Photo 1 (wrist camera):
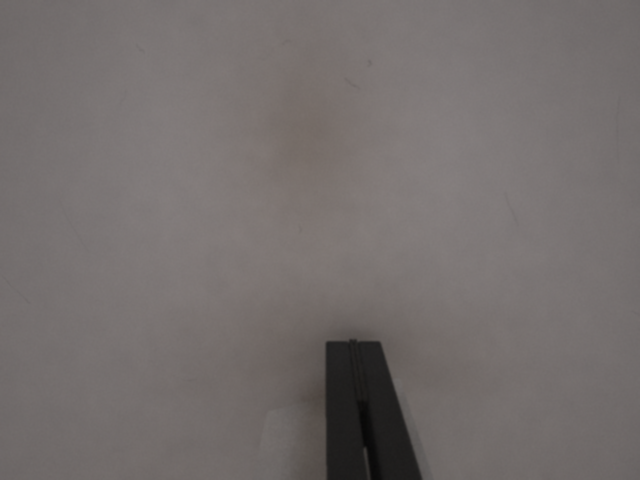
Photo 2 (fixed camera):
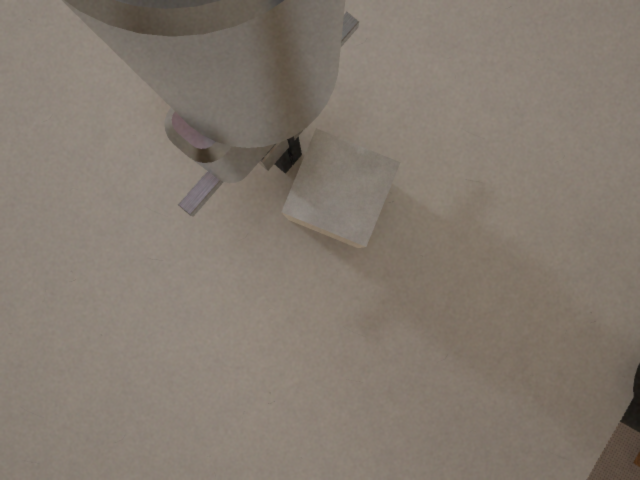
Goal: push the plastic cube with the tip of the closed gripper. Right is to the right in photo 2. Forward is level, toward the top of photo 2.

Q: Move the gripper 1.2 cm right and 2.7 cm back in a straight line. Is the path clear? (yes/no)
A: no
